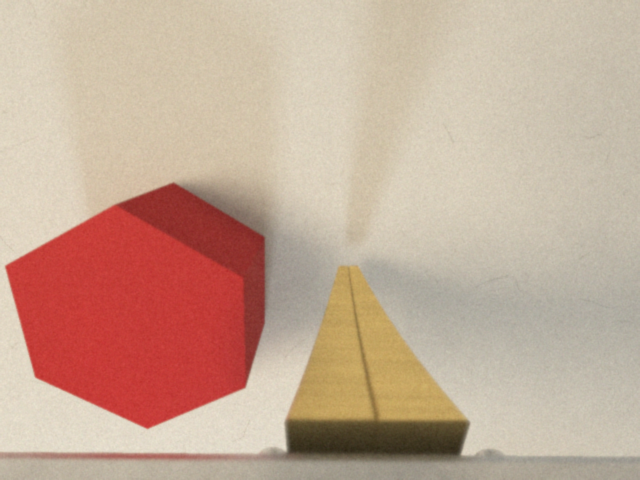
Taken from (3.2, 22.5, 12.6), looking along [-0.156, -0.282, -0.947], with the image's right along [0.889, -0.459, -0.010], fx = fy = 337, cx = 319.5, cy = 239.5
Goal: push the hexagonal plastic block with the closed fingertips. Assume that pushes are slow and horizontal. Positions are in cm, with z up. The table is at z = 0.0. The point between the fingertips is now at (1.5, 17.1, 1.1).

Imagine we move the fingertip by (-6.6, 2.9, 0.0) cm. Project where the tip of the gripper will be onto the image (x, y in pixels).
(157, 290)

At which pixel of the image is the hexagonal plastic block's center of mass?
(161, 300)

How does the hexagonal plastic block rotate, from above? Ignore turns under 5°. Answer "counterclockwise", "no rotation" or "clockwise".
no rotation
